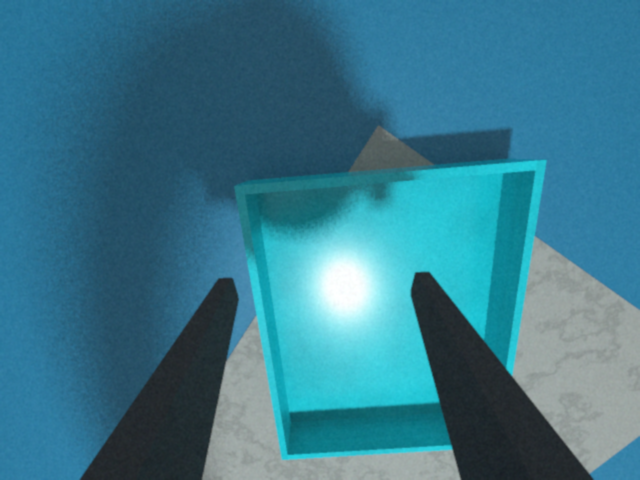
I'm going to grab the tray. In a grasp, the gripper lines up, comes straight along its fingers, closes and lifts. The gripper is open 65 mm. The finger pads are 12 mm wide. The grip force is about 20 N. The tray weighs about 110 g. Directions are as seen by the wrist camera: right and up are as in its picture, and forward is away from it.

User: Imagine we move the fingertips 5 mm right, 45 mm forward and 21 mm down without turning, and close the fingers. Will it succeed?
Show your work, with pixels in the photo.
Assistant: Open fingertips: (270, 313) and (393, 309)
Their height above the table: 18 mm
Way in: a finger hits the tray at (267, 333).
Answer: No

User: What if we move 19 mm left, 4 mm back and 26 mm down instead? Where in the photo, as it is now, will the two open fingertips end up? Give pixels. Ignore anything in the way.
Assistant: (179, 362) and (363, 356)

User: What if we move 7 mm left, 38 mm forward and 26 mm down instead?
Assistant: (245, 325) and (373, 321)
